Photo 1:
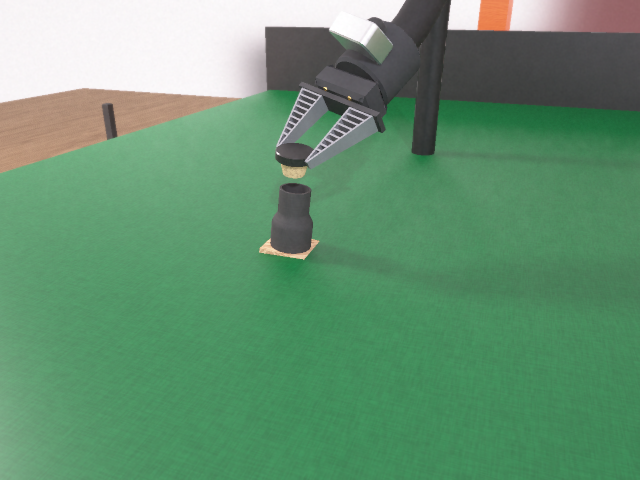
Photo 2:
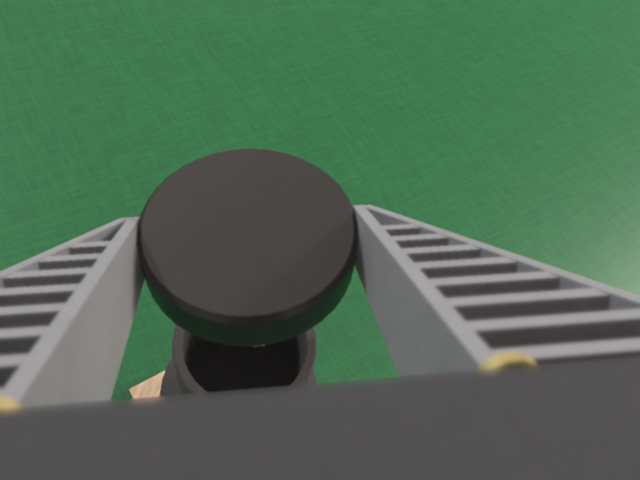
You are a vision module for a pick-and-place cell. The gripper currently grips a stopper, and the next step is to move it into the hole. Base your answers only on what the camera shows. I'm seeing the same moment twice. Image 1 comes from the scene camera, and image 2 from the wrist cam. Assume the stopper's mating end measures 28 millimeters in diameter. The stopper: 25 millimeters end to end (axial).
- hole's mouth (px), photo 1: (295, 188)
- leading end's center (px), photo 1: (293, 173)
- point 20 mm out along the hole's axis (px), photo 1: (297, 169)
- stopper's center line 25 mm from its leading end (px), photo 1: (295, 150)
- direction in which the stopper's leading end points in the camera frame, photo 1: [-0.08, 0.84, 0.54]
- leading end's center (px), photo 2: (253, 298)
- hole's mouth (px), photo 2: (245, 341)
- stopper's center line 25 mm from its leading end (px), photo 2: (248, 224)
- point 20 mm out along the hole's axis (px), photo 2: (249, 304)
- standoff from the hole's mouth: 16.3 mm
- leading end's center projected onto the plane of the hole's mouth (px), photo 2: (249, 328)
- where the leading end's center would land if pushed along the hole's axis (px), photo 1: (292, 188)
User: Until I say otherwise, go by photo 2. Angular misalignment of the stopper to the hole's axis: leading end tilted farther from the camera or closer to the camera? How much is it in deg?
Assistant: closer, 5°
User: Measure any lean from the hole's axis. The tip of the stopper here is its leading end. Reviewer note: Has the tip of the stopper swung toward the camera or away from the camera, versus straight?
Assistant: The tip has swung 5° toward the camera.
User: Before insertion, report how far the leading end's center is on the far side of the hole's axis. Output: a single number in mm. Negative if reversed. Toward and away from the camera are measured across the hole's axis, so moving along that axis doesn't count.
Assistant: 3.2
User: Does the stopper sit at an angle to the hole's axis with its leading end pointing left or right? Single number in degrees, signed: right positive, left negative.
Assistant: 5
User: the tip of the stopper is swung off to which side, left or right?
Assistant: right
